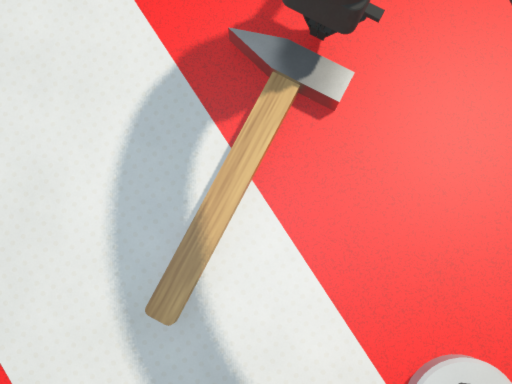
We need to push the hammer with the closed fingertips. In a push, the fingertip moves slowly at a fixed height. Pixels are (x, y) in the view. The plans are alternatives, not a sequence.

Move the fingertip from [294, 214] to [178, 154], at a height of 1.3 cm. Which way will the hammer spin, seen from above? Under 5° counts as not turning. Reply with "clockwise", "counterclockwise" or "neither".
clockwise

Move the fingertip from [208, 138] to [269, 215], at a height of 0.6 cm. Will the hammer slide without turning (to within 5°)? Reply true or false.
false

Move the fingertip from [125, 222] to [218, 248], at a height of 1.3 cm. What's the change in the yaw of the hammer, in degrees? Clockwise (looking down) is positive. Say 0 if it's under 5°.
-13

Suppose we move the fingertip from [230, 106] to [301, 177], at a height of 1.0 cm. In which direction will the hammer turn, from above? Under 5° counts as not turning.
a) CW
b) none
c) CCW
c

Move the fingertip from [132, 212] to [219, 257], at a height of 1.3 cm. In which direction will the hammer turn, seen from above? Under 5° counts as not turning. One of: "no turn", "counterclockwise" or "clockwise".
counterclockwise

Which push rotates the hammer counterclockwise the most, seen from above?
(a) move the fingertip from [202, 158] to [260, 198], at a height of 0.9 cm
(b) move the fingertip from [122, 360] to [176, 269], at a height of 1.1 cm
(a)

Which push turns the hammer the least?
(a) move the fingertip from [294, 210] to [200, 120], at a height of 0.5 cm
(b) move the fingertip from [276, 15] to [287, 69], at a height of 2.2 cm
(b)

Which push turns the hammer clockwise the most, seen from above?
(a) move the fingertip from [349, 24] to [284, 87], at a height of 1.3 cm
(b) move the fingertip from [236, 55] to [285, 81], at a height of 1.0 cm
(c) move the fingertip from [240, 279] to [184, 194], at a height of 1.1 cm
(c)
